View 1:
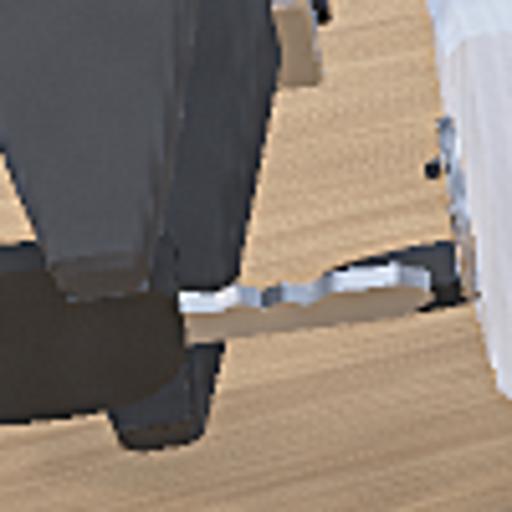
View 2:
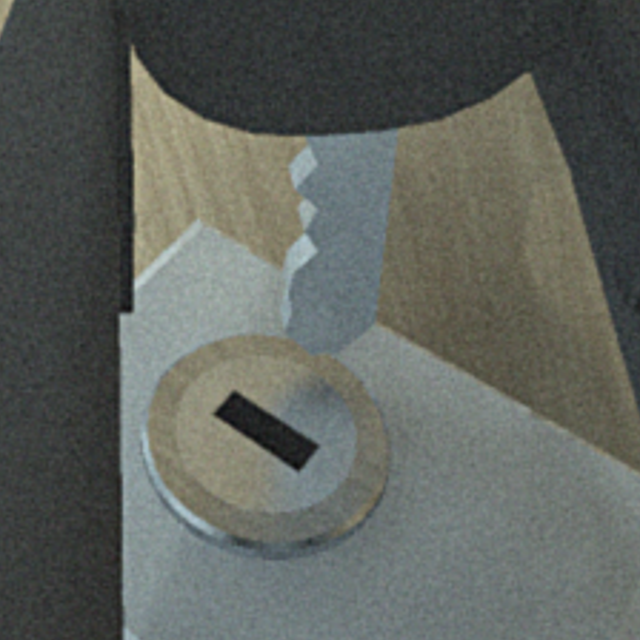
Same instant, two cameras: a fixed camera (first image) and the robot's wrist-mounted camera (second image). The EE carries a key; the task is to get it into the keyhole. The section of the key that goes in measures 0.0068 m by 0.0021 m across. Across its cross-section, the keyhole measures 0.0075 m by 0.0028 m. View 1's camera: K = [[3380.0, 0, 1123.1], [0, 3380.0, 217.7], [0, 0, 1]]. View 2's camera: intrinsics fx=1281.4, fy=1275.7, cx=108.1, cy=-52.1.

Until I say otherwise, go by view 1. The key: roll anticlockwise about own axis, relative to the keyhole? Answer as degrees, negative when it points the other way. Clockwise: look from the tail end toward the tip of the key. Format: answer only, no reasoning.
43

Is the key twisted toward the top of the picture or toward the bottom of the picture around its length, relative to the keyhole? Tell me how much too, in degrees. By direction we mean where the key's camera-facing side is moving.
43 degrees up

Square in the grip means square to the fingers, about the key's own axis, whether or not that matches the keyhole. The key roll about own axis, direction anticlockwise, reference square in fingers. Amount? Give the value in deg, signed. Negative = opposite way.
3

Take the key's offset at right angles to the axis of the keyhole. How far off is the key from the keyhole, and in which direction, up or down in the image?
6.9 mm down

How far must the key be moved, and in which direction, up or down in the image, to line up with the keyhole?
6.9 mm up

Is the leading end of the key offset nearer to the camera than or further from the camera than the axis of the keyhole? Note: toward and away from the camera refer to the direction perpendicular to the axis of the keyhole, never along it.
further

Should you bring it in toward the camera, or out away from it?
In toward the camera

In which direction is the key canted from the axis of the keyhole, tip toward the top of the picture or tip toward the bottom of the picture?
down

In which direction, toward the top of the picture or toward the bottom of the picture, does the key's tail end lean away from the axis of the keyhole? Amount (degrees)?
2 degrees up
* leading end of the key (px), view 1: [430, 286]
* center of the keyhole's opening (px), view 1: [450, 209]
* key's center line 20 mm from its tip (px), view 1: [214, 312]
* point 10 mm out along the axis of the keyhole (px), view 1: [343, 226]
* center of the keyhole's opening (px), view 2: [265, 430]
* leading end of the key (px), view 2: [322, 341]
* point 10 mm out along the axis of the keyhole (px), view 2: [272, 339]
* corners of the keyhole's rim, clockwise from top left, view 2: [233, 389], [320, 446], [298, 473], [211, 414]
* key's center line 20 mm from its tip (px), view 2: [338, 148]
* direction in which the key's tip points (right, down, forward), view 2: [0.05, 0.81, 0.59]
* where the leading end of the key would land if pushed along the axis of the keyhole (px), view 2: [319, 367]
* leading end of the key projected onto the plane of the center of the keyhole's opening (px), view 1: [461, 281]
